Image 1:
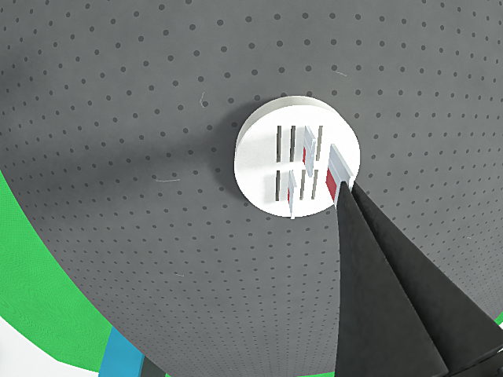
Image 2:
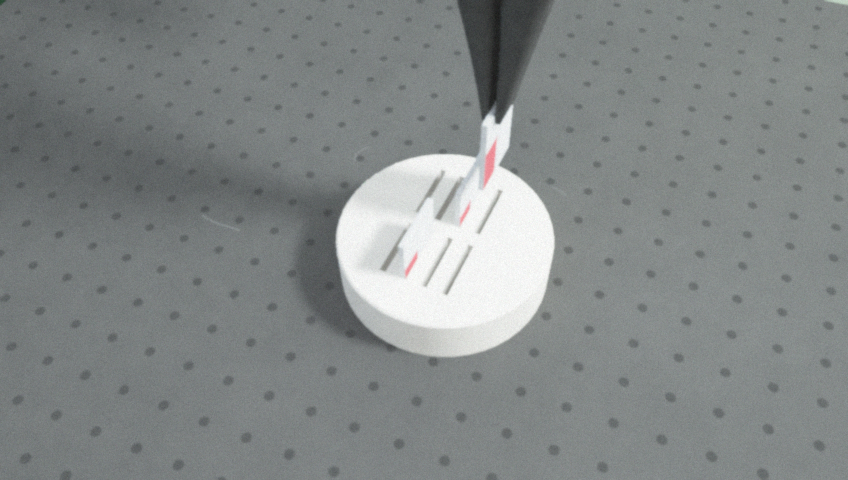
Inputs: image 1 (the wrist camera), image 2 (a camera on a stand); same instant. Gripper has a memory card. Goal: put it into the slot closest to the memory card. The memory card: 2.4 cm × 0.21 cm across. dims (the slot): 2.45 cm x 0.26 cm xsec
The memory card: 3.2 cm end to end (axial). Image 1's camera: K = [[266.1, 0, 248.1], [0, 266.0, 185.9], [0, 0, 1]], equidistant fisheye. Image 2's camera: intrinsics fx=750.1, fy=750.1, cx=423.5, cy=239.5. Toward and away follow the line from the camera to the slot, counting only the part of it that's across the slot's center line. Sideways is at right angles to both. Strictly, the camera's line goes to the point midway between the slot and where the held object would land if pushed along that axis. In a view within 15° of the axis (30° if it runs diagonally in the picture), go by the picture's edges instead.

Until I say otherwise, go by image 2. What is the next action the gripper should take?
It's lined up and straight, so guide it straight in.
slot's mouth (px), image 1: (319, 144)
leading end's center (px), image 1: (329, 163)
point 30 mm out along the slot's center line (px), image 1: (332, 169)
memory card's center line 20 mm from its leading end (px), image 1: (340, 184)
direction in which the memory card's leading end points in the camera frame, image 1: [0.00, -0.56, 0.83]
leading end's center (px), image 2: (493, 167)
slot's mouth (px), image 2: (489, 211)
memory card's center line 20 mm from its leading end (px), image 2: (496, 128)
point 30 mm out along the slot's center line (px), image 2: (493, 158)
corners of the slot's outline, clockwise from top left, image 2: (497, 188), (503, 190), (480, 235), (473, 232)
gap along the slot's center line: 24.7 mm
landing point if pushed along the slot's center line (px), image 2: (489, 210)
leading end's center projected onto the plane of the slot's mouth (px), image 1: (319, 143)
